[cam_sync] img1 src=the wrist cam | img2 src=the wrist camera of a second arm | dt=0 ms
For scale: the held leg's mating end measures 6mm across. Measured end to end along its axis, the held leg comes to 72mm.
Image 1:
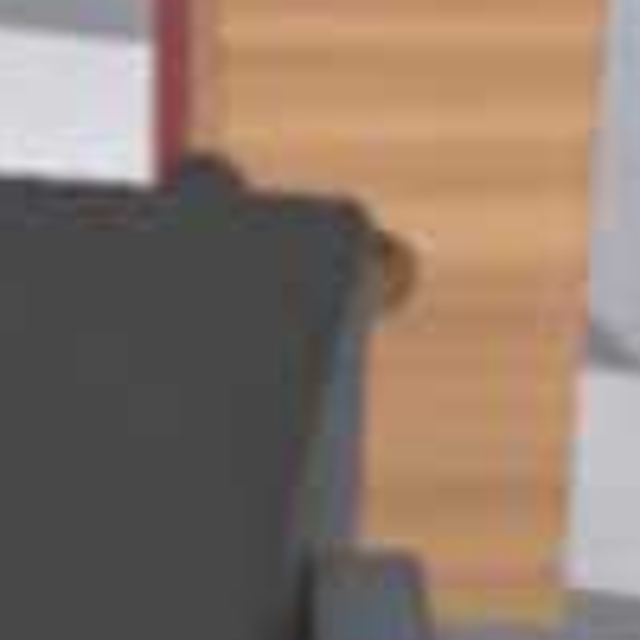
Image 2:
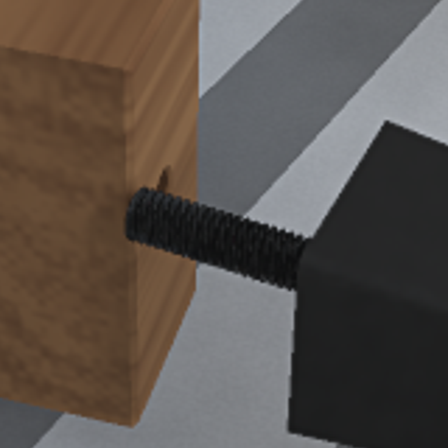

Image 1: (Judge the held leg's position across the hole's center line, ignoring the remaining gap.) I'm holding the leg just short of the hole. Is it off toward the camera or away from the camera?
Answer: It's off toward the camera.

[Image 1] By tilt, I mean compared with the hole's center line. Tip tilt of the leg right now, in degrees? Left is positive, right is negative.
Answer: -9°

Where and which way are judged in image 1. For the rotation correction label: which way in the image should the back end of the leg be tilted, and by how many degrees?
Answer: Right, 9°

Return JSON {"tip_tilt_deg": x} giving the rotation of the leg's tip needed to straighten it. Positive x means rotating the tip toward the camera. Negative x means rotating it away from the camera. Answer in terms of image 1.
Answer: {"tip_tilt_deg": 2}

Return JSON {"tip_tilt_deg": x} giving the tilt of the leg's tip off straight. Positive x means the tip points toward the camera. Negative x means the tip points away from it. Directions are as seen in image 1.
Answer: {"tip_tilt_deg": -2}

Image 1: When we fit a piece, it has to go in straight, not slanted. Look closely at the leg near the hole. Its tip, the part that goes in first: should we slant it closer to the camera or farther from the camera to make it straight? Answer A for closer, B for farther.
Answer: A

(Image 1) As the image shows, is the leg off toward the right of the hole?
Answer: No

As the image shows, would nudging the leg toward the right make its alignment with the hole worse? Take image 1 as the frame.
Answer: No

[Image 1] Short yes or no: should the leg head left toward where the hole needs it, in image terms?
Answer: No
